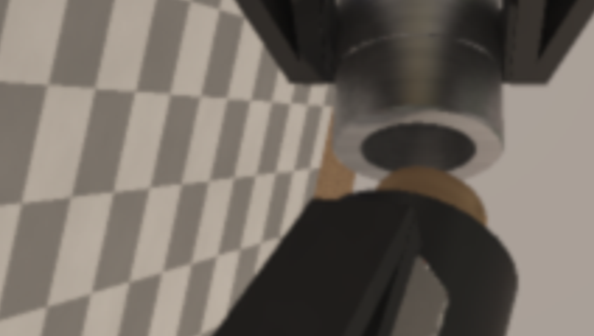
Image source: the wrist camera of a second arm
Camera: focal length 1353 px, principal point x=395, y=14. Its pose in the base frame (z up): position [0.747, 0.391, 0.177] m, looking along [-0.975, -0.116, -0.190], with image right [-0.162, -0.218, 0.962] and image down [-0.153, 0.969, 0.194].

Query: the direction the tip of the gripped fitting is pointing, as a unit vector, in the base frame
[-0.66, -0.75, -0.01]
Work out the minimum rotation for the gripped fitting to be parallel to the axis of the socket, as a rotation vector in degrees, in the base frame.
[11, -10, 16]
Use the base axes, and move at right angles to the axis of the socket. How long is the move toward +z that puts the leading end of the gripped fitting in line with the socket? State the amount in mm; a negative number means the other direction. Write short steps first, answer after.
Move to the right ≈ -1.5 mm, along [-0.14, -0.22, 0.97]
Move away from the viewer ≈ 0.6 mm, along [-0.91, 0.42, -0.04]
z: -1.5 × 0.97 + 0.6 × -0.04 = -1.5 mm
Final answer: -1.5
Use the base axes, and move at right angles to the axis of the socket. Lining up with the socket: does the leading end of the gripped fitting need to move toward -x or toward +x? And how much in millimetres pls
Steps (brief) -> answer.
Move to the right ≈ -1.5 mm, along [-0.14, -0.22, 0.97]
Move away from the viewer ≈ 0.6 mm, along [-0.91, 0.42, -0.04]
x: -1.5 × -0.14 + 0.6 × -0.91 = -0.3 mm
Final answer: -x, 0.3 mm
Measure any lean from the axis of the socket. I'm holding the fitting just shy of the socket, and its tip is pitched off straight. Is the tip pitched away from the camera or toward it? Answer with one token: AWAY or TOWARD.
AWAY
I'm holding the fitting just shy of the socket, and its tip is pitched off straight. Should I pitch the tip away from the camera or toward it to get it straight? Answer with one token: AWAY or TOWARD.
TOWARD
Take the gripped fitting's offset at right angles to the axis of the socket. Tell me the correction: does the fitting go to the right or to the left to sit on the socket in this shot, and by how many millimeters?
To the left, 1.5 millimeters
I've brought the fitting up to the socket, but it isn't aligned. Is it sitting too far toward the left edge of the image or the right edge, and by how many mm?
The right edge, 1.5 mm
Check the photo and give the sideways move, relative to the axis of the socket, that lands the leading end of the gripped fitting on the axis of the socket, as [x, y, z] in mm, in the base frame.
[-0.4, 0.6, -1.5]
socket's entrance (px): x=418, y=149
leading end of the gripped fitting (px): x=431, y=206
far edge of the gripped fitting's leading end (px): x=427, y=241
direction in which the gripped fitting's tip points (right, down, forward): [0.26, -0.63, 0.73]
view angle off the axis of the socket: 63°
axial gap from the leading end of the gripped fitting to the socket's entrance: 7.7 mm
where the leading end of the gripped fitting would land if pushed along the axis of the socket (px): x=430, y=147
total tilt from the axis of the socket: 22°
